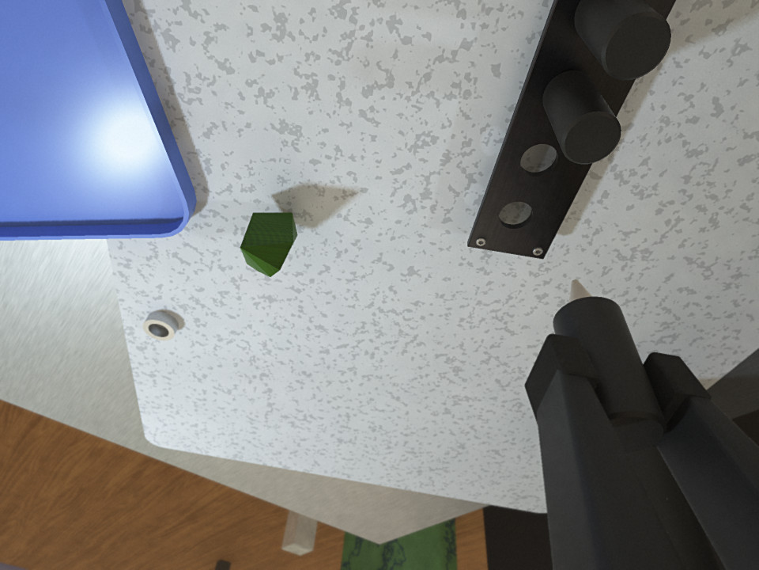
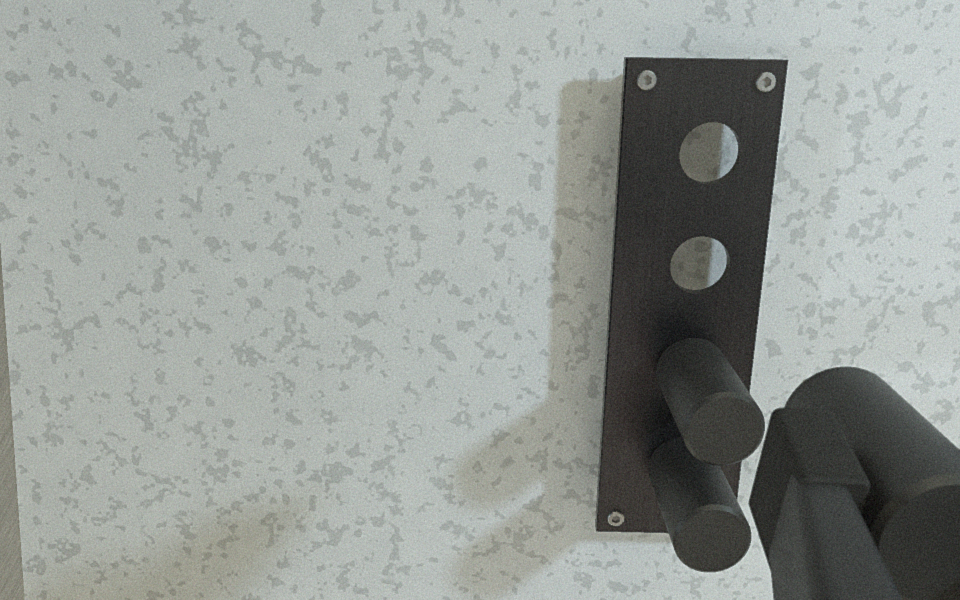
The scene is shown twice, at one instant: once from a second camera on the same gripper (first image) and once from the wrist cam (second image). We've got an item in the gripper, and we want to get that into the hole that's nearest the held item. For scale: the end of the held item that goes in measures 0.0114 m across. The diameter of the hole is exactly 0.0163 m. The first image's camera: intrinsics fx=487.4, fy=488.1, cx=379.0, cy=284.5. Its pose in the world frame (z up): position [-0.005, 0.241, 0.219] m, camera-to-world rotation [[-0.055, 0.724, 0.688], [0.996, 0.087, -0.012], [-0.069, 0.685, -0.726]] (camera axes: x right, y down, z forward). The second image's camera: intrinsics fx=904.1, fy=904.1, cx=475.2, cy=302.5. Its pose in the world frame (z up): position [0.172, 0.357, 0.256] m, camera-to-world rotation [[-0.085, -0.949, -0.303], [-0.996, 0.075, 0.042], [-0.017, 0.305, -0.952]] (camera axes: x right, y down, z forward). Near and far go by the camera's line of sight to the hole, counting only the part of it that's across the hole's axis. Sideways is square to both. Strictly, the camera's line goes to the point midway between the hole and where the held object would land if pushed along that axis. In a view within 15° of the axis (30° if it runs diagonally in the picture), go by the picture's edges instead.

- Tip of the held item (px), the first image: (574, 281)
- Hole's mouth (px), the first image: (539, 160)
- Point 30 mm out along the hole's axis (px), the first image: (551, 197)
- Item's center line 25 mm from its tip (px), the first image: (593, 340)
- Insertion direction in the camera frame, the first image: [0.07, -0.68, 0.73]
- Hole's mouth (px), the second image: (700, 265)
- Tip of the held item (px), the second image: (807, 383)
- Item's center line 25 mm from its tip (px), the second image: (858, 442)
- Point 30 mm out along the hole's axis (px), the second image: (727, 298)
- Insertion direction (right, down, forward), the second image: [0.02, -0.31, 0.95]
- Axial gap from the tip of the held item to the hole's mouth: 82 mm
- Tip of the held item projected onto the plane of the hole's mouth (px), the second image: (708, 267)
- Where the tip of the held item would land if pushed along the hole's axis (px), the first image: (534, 158)

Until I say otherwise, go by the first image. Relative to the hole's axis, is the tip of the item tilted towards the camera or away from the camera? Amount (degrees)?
0.6 degrees towards

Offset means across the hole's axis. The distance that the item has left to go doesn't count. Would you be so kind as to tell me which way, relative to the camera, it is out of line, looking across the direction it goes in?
Toward the camera
